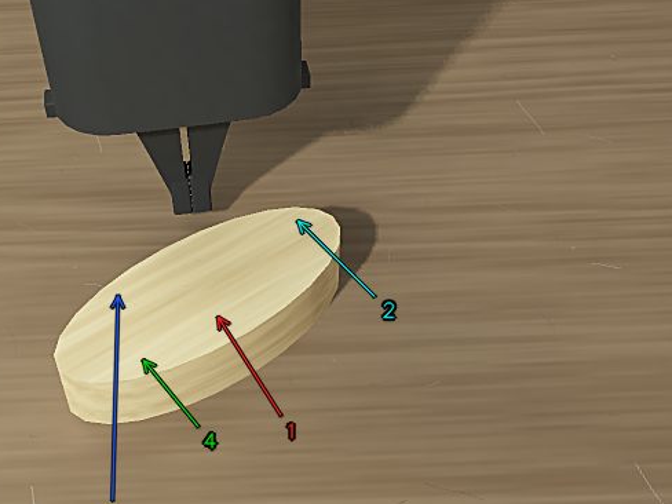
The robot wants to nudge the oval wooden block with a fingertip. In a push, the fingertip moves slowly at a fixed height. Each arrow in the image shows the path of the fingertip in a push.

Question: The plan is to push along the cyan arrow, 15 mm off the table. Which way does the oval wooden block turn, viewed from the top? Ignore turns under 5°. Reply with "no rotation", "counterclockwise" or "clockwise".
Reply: counterclockwise
